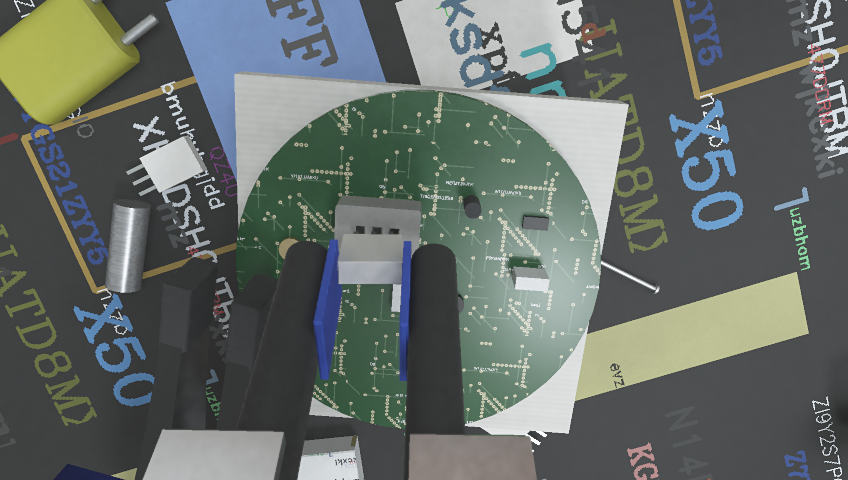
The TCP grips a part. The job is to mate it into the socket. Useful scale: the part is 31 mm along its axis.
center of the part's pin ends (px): [373, 233]
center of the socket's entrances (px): [377, 231]
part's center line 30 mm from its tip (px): [370, 272]
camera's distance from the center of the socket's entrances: 18.6 cm
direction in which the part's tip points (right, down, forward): [-0.05, -0.33, 0.94]
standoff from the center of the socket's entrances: 0.5 mm
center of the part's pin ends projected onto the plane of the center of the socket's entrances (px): [373, 233]

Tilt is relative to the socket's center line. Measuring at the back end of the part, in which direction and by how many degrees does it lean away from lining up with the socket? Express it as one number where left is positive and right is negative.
-3°

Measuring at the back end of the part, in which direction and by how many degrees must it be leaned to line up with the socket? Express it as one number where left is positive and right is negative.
+3°
